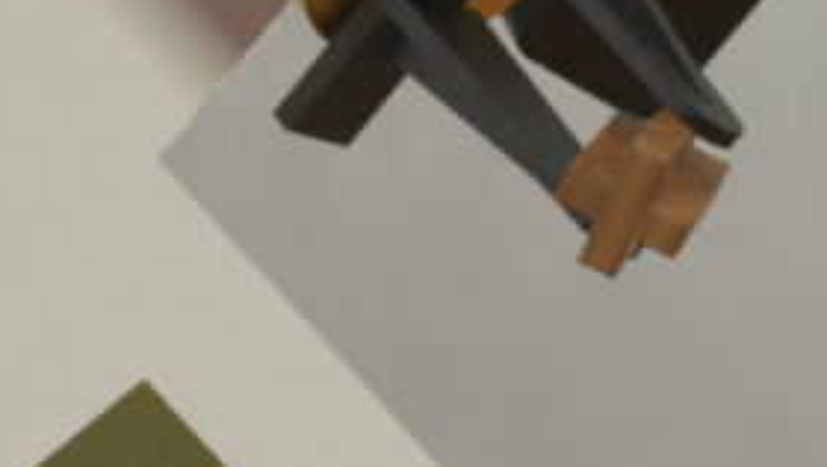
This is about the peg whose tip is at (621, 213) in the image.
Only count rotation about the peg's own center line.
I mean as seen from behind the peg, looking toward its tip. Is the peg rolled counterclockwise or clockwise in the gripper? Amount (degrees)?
15° clockwise
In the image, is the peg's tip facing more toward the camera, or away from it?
toward
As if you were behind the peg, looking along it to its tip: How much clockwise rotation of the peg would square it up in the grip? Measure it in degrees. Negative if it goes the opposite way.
-15
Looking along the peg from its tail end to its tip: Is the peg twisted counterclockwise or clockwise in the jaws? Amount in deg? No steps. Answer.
15° clockwise
